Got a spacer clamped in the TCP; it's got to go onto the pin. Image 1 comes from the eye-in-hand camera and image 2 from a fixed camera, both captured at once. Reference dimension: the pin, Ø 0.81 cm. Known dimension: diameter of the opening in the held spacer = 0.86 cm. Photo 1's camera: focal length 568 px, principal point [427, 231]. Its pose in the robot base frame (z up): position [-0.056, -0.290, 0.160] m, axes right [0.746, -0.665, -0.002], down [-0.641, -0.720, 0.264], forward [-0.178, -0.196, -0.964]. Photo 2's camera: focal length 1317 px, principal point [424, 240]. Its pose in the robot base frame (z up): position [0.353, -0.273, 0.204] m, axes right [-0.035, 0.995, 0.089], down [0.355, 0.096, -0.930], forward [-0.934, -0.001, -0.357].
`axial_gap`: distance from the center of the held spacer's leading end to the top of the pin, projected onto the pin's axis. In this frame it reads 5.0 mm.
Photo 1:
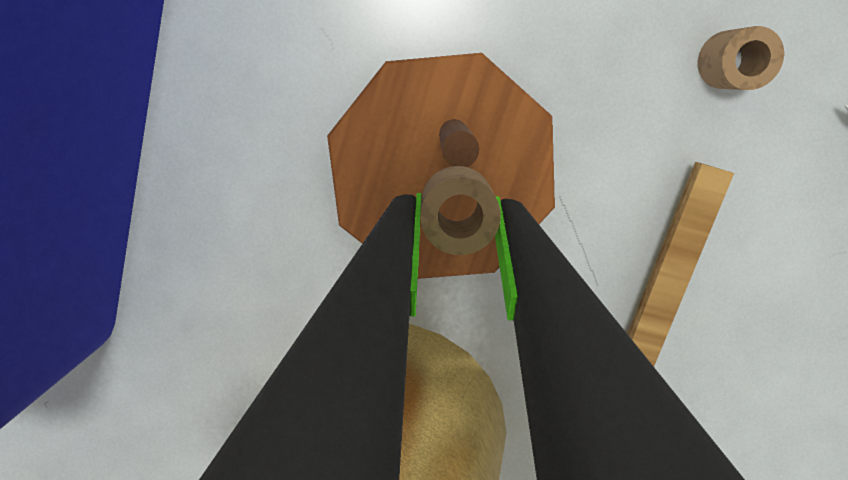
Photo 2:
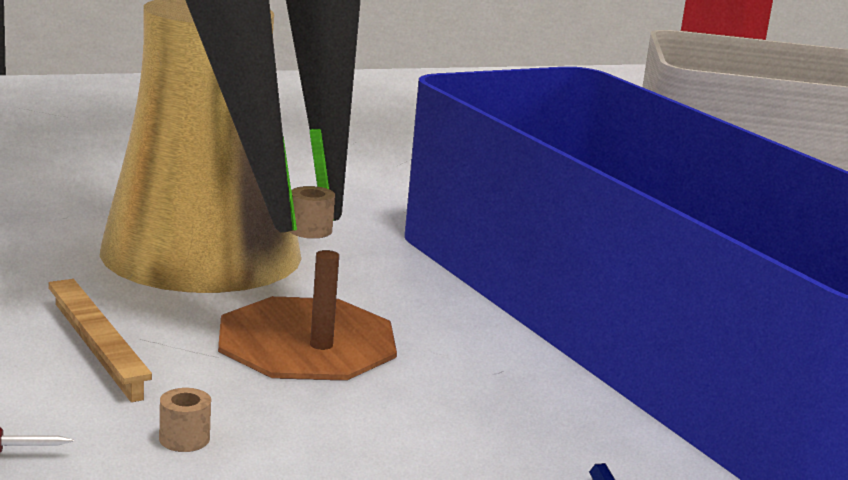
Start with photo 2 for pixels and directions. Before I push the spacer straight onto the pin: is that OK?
No. Shift the spacer 6.4 mm to the right and 8.0 mm nearer to the camera. Then guide it straight on.
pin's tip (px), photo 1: [460, 149]
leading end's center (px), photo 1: [457, 201]
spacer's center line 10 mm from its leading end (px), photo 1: [459, 212]
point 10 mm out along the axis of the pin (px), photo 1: [463, 156]
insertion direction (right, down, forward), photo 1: [0.00, -0.26, 0.96]
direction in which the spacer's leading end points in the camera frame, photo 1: [0.00, -0.26, 0.96]
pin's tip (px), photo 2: [327, 254]
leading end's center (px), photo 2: [310, 230]
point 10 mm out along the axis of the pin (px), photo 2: [329, 226]
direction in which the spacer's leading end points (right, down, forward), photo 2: [-0.09, 0.93, 0.36]
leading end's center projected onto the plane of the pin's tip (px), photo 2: [309, 244]
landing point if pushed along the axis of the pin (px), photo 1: [456, 196]
